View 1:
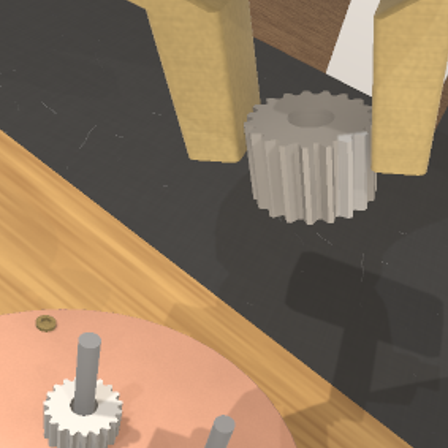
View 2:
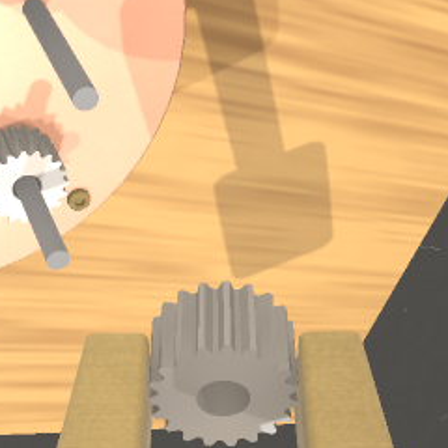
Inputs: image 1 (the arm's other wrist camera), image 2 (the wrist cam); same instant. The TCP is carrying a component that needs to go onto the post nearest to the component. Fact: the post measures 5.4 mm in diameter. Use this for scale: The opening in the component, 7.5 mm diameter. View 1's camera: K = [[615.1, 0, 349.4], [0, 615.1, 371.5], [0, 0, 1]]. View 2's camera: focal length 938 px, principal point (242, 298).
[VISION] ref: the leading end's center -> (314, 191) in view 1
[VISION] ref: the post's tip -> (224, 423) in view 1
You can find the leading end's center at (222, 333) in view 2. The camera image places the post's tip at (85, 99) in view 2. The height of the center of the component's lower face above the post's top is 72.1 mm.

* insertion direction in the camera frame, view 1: [-0.36, 0.60, 0.71]

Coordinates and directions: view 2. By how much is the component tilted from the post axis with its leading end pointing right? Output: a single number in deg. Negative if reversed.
+20

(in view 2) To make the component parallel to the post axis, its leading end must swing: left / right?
left
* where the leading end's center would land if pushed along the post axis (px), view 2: (85, 95)
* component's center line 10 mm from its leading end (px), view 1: (311, 134)

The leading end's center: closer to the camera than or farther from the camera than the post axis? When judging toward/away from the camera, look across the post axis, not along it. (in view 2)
closer

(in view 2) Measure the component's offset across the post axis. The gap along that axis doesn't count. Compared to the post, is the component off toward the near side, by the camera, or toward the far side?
Toward the near side, 1.0 mm.
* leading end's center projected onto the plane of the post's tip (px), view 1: (225, 420)

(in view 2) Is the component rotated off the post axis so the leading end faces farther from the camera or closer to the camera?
farther

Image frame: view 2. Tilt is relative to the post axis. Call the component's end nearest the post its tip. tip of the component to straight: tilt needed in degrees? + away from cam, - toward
-8°
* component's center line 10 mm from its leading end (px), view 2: (223, 383)
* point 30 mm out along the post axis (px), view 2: (133, 182)
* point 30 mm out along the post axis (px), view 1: (253, 349)
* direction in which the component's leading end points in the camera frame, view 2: [-0.03, -0.68, 0.73]

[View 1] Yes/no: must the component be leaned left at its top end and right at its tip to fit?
no

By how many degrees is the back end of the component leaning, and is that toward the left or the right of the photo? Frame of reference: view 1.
22°, toward the left.

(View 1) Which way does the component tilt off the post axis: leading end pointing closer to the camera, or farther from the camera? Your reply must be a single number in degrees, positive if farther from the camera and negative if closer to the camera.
0
